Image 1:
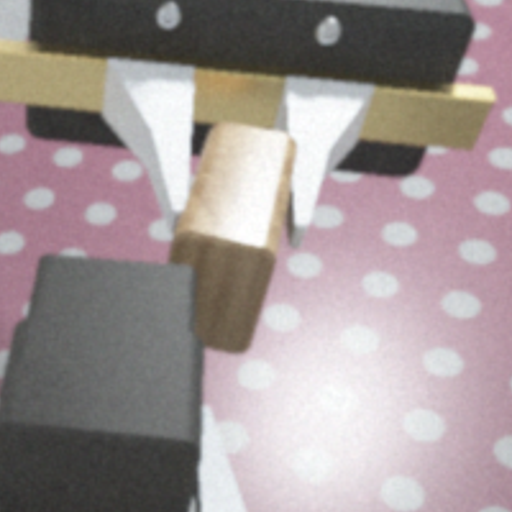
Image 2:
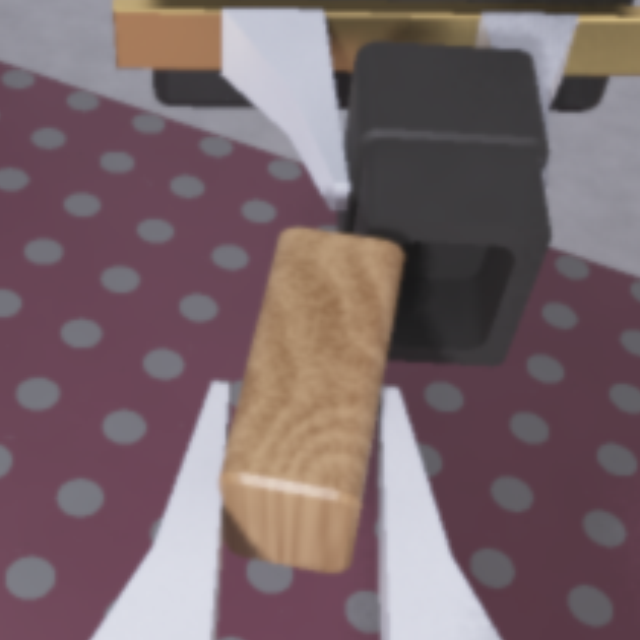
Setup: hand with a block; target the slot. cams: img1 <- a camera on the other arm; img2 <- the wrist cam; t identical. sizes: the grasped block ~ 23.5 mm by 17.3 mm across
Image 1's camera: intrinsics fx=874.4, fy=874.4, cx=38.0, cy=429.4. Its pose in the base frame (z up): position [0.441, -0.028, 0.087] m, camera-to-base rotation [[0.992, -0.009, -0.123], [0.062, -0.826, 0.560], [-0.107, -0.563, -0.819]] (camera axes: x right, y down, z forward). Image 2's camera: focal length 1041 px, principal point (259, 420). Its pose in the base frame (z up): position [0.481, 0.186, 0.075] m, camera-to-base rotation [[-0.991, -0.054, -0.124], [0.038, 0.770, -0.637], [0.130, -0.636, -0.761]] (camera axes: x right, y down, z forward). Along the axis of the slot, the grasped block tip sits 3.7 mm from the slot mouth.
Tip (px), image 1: (211, 298)
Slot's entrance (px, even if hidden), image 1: (111, 332)
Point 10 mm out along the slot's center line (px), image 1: (116, 294)
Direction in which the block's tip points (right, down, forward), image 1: [-0.29, 0.69, -0.66]
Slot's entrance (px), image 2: (441, 299)
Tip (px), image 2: (338, 283)
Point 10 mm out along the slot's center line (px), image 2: (445, 351)
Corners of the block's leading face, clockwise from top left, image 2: (286, 225), (399, 242), (384, 336), (284, 319)
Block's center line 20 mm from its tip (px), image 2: (314, 398)
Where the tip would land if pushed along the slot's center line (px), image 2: (338, 264)
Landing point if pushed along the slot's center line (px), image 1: (211, 313)
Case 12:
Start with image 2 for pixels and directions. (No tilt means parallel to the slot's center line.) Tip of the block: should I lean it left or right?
Left.
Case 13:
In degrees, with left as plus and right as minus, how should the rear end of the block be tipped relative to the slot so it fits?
-10°
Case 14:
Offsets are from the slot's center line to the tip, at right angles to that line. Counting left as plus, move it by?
-15.1 mm
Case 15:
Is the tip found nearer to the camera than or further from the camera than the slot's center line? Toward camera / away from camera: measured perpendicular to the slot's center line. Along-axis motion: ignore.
Nearer
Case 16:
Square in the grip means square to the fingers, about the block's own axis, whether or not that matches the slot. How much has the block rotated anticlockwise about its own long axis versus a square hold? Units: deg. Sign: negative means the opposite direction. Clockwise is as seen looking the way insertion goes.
0
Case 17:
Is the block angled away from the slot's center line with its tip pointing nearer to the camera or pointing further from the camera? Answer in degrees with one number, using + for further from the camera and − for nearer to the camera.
-2
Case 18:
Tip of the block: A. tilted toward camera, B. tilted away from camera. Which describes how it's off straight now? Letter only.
A
